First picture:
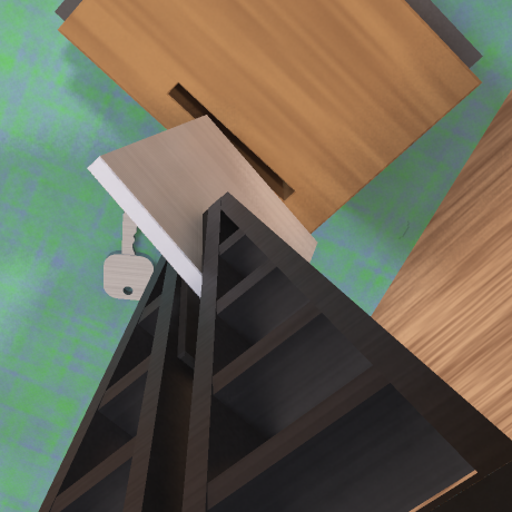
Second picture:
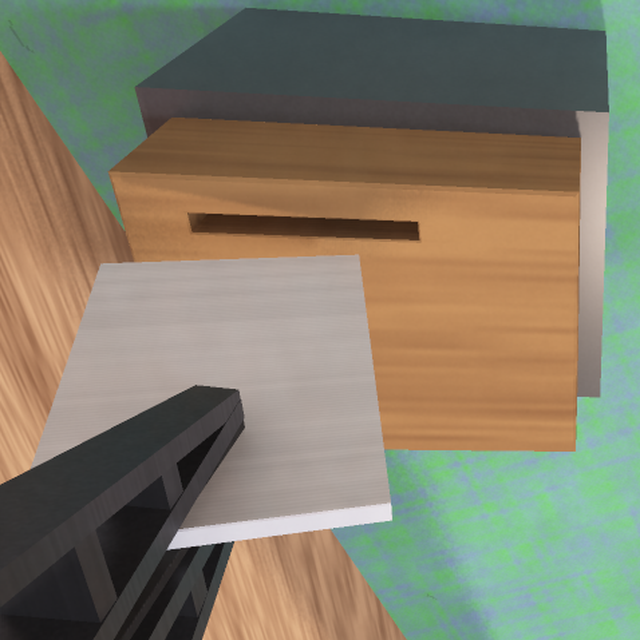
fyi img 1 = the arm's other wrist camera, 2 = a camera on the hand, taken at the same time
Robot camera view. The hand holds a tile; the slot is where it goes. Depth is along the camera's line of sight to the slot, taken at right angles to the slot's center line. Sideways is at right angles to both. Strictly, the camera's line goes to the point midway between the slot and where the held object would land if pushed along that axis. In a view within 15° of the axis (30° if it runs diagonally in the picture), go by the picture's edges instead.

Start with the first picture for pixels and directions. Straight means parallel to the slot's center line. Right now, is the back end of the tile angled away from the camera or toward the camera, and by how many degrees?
Toward the camera, 10.3 degrees

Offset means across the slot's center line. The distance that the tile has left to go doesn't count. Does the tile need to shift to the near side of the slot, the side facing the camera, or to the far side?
near

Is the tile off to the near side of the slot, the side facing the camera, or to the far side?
far

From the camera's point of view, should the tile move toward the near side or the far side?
Toward the near side.

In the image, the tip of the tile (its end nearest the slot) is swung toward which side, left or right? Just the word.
right

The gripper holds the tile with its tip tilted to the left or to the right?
The tip is tilted to the right.

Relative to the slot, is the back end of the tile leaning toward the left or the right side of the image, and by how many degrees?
Toward the left side, 10.5 degrees

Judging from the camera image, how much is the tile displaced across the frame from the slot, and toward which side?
6 mm toward the right

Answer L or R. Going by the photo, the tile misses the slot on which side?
R

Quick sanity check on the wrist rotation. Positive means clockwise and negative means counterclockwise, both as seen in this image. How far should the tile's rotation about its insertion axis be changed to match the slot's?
-2.7°

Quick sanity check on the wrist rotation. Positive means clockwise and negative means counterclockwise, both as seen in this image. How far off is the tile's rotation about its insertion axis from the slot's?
2.7°

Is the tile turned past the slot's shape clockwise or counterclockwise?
clockwise
